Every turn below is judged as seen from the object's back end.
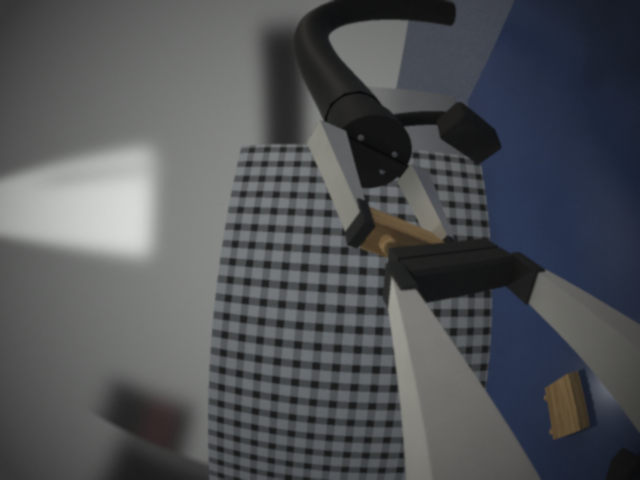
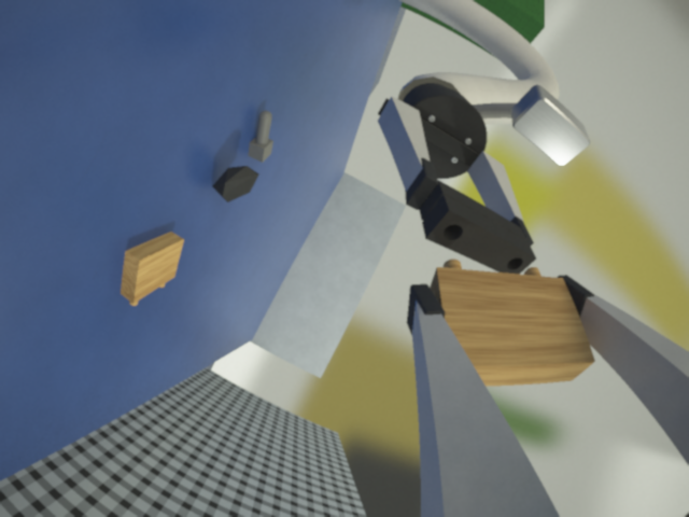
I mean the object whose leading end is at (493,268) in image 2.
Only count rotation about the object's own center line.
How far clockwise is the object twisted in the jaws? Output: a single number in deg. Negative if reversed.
1.0
